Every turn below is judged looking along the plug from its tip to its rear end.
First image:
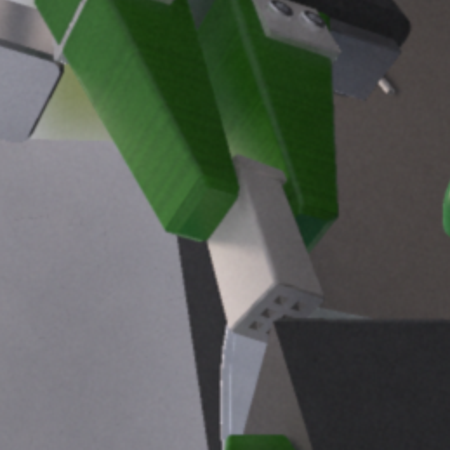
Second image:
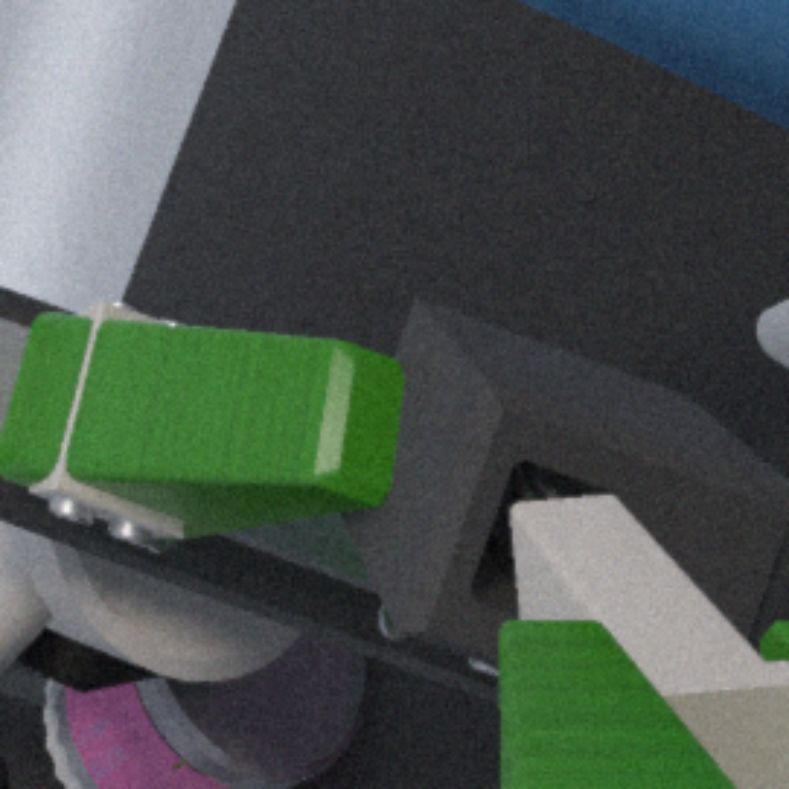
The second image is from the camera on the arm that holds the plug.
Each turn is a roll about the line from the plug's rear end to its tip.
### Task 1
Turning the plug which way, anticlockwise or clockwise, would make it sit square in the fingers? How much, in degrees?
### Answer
5° anticlockwise
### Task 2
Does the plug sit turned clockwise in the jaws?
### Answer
yes
